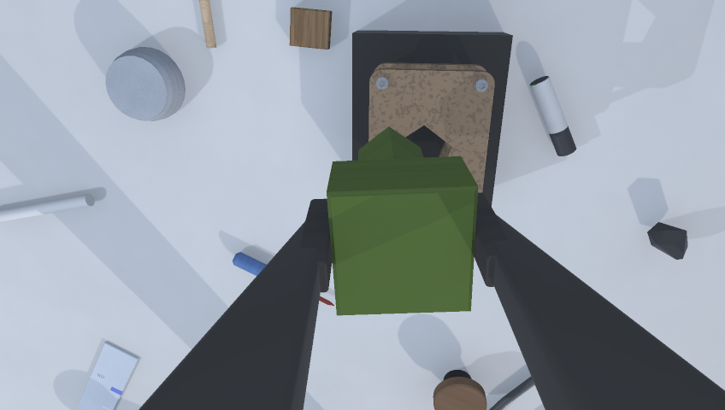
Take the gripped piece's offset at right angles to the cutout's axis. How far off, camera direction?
3 mm too close to the camera.

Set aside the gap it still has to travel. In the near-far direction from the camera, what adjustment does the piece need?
Move it farther from the camera.

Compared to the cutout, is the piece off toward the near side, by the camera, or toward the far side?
Toward the near side, 3 mm.

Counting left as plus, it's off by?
14 mm

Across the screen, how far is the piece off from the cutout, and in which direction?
14 mm to the left

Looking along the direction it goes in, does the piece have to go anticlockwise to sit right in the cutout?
No

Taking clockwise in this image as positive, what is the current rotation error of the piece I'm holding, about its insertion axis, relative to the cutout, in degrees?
-3°

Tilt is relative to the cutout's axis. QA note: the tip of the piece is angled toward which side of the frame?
Left
